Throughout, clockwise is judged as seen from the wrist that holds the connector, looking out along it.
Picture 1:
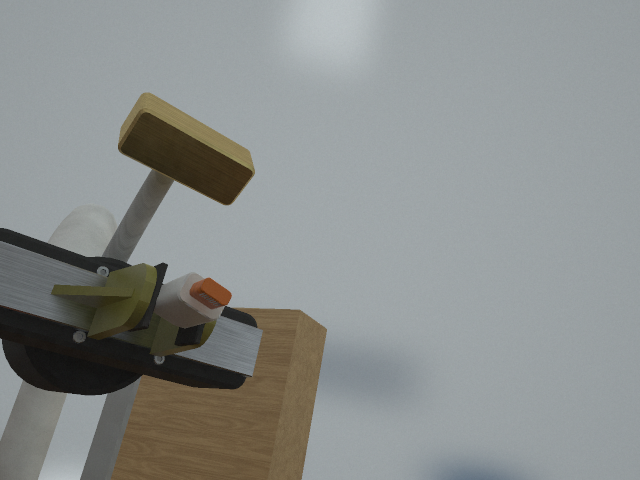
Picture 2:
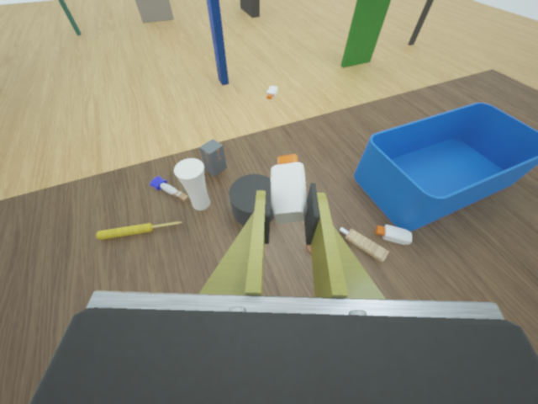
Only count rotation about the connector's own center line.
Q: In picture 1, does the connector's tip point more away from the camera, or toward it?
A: Toward

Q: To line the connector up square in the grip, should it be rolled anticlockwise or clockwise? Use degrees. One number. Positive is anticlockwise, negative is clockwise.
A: -14.3

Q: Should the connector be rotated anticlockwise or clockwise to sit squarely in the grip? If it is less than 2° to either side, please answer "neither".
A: Clockwise
